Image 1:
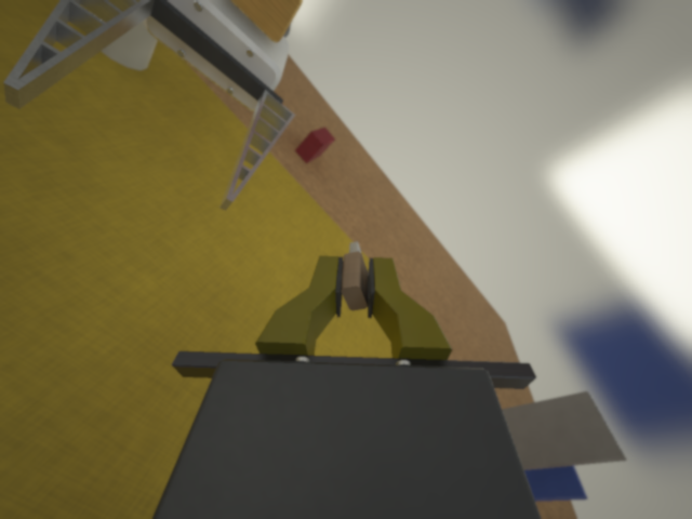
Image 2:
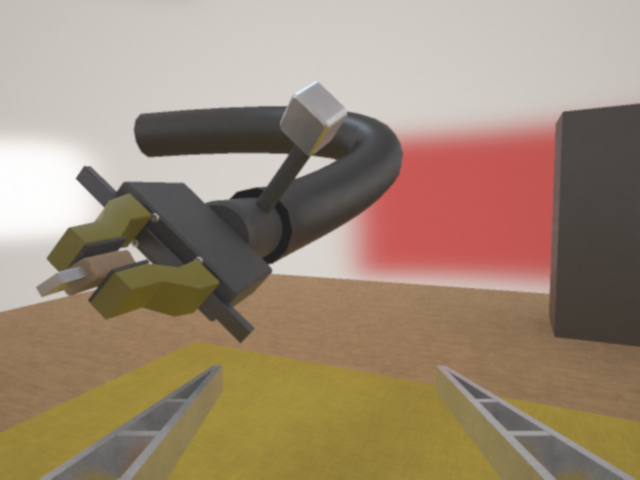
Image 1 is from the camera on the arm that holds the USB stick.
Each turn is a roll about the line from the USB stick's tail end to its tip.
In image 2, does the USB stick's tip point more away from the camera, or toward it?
Toward
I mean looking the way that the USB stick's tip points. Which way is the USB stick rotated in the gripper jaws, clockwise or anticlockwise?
Anticlockwise
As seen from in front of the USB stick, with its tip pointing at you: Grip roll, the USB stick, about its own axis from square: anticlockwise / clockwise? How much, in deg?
Clockwise, 17 degrees
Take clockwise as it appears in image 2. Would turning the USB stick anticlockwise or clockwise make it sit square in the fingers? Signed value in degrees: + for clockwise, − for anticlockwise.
-17
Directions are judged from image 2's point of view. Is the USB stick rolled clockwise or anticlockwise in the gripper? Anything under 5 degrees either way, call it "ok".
Clockwise
